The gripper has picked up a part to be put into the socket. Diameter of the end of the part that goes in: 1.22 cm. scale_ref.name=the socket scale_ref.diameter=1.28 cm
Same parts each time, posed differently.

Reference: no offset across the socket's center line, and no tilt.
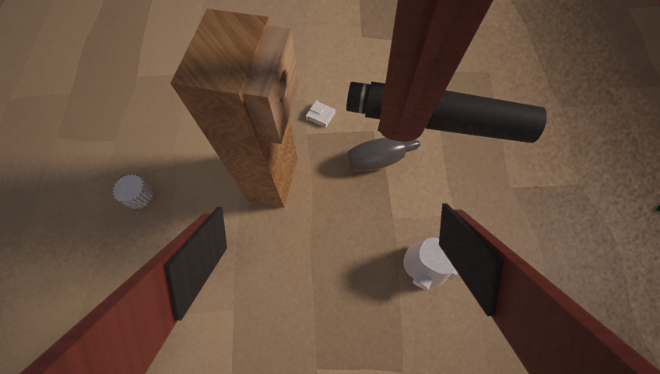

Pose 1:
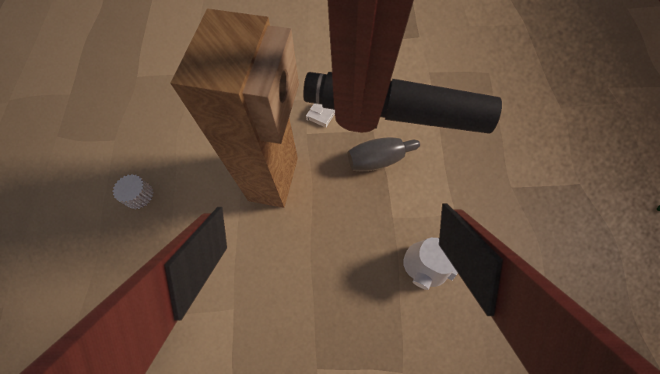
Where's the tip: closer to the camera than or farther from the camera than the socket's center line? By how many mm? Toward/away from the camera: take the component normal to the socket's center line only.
2.5 mm closer
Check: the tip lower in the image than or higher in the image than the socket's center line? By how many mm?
1.2 mm higher
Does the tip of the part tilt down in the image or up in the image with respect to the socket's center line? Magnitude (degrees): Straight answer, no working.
0°
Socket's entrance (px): [283, 86]
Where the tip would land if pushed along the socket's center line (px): [282, 83]

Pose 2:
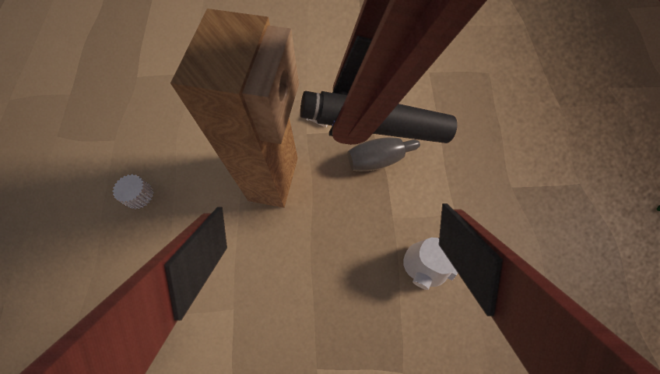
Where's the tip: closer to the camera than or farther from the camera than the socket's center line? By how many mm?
8.8 mm farther
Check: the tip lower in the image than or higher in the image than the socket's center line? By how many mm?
6.3 mm lower
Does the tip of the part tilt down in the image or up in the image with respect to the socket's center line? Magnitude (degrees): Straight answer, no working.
1° up
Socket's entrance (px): [283, 86]
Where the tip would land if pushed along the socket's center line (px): [287, 101]

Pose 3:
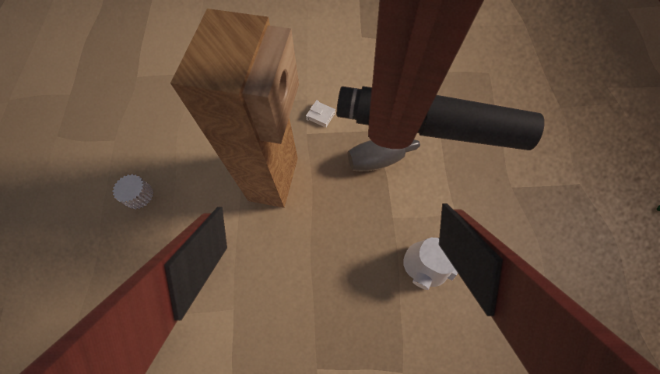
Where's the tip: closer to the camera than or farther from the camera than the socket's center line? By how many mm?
6.2 mm closer
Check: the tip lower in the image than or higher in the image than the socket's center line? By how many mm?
2.6 mm lower
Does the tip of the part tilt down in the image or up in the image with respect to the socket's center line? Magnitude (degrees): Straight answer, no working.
0°
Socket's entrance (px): [283, 86]
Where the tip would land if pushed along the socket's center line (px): [279, 92]

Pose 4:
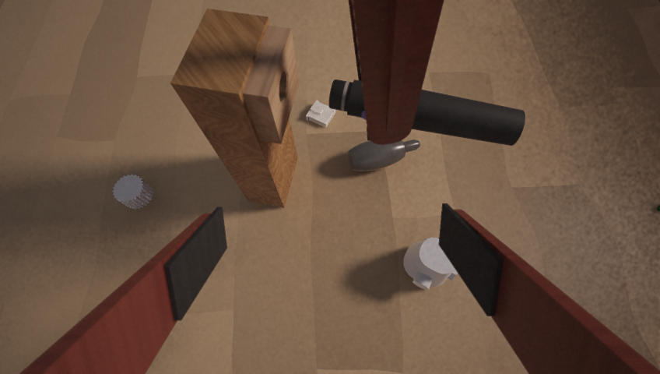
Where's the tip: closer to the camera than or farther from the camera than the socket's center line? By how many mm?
1.6 mm farther
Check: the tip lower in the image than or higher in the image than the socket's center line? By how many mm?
0.0 mm
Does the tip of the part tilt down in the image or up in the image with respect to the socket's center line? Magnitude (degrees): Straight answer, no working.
2° up
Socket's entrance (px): [283, 86]
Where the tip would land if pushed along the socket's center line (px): [284, 86]

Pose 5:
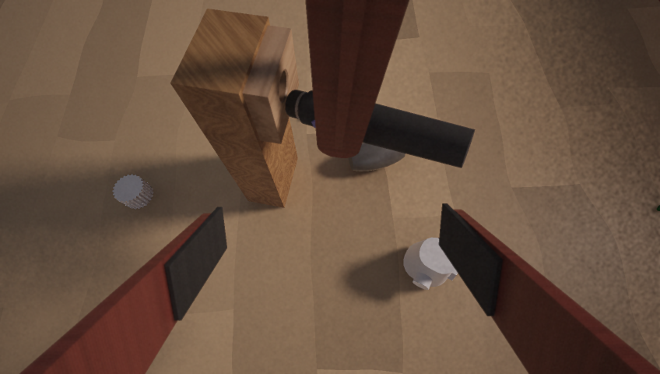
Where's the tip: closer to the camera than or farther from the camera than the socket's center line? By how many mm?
5.1 mm farther
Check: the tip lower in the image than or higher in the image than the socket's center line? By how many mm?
6.4 mm lower
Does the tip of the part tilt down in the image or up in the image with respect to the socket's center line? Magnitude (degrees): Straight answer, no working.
4° up
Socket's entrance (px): [283, 86]
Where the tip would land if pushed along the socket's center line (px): [285, 102]

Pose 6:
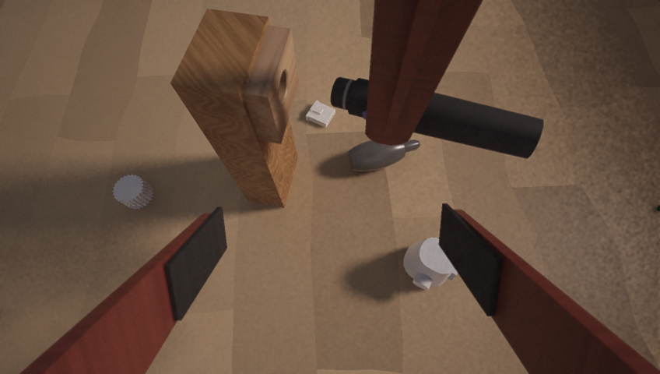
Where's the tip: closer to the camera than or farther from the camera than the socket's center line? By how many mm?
1.8 mm closer
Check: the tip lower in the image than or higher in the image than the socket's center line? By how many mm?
1.0 mm higher
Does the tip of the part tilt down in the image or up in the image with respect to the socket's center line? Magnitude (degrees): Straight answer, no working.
4° up
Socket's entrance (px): [283, 86]
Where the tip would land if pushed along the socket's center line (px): [283, 83]

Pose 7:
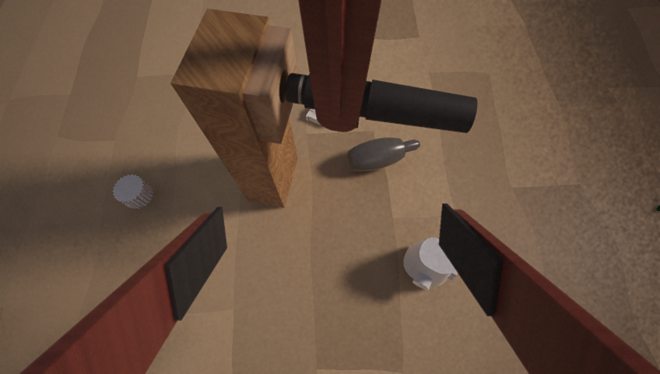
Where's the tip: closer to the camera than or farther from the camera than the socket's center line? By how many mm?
0.2 mm farther
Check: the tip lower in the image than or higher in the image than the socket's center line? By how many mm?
0.1 mm lower
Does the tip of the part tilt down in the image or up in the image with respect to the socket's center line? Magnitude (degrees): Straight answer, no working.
0°
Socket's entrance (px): [283, 86]
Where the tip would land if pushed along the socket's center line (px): [284, 86]
